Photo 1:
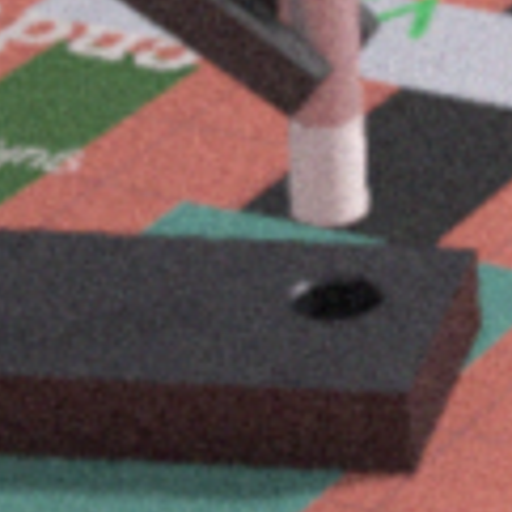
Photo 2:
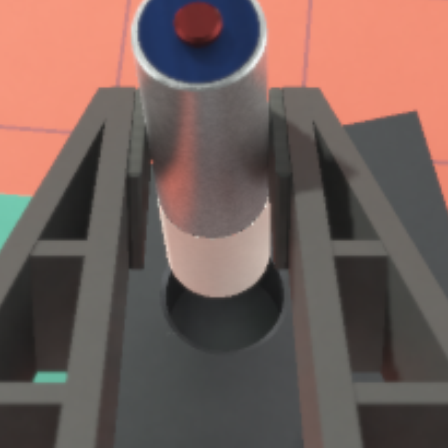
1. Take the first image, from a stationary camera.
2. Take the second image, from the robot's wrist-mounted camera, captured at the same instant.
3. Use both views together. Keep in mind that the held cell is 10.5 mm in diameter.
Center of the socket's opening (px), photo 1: [336, 297]
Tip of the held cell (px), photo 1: [328, 211]
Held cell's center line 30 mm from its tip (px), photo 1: [320, 19]
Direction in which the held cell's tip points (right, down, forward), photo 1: [-0.05, 0.89, 0.44]
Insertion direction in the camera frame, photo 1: [-0.01, 0.89, 0.46]
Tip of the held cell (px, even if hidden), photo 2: [218, 250]
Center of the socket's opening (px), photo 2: [224, 292]
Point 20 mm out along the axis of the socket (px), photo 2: [224, 225]
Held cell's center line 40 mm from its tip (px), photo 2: [200, 54]
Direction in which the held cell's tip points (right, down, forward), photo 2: [0.04, 0.46, 0.89]
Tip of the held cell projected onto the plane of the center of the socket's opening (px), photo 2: [219, 294]
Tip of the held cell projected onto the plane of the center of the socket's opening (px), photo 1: [336, 295]
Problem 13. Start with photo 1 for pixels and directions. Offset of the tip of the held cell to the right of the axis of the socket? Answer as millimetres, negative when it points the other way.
0.1
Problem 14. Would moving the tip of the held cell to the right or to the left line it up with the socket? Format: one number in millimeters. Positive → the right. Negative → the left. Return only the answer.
-0.1
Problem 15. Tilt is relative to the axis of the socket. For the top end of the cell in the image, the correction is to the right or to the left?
left
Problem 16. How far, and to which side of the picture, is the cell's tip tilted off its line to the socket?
2.4° to the left
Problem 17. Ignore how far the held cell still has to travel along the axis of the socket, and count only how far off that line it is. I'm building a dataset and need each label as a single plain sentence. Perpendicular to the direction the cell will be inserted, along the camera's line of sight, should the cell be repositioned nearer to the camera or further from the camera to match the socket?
It should be repositioned nearer to the camera.
